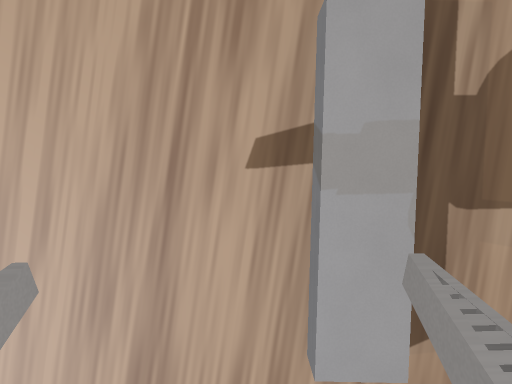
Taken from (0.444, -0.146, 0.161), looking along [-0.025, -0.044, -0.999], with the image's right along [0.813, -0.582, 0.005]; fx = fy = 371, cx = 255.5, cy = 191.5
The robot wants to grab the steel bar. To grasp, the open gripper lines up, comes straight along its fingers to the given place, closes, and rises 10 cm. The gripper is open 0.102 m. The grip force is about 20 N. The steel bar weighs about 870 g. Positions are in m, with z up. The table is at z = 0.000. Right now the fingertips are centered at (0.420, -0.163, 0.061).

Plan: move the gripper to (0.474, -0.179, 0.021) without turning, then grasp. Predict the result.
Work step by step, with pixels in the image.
Open fingertips: (234, 201) and (502, 195)
Their height above the table: 0.021 m
Way in: clear.
The fingers overlap it by 0.003 m from their tips.
Width at the pads: 0.036 m
Once gripped, the pads press on it about 5° from head-on.
Weight: about 870 g
Center of mass: (360, 192)
The pads can hold that.
Answer: It's held firmly, and lifts cleanly.
